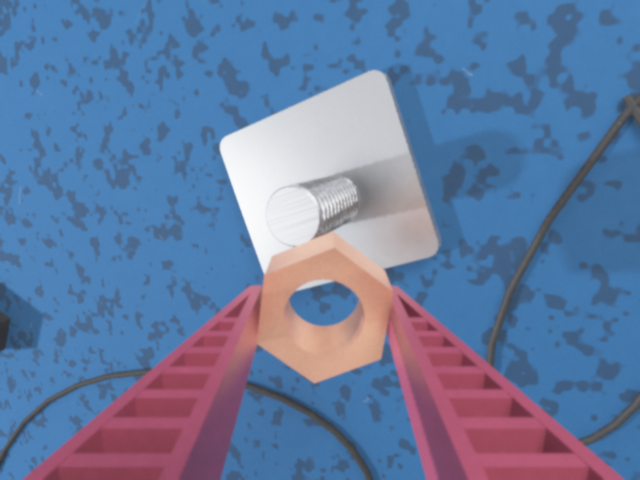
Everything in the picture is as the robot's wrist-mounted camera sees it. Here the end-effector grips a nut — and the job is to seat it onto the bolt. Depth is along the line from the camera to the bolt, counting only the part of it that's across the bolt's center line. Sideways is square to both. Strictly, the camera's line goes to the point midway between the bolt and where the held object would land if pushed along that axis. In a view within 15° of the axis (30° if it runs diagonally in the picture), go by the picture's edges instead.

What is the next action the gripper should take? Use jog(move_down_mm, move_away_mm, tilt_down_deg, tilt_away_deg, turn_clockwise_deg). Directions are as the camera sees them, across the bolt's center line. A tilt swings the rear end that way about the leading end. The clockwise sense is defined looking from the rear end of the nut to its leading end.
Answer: jog(-29.3, 2.0, -13, 18, 0)
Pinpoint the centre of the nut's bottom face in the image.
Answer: (323, 293)
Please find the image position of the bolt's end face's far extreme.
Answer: (270, 230)
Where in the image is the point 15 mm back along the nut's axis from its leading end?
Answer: (323, 310)
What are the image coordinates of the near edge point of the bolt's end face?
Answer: (314, 202)
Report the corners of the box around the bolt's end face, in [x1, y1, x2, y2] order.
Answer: [266, 187, 318, 245]
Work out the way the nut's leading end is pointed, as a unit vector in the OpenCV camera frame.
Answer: [0.00, -0.24, 0.97]
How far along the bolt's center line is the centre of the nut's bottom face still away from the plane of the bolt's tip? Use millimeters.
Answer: 11.6 mm
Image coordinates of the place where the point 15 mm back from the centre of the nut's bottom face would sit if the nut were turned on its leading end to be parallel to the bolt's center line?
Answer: (305, 308)
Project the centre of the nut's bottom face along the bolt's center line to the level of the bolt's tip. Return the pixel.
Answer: (335, 283)
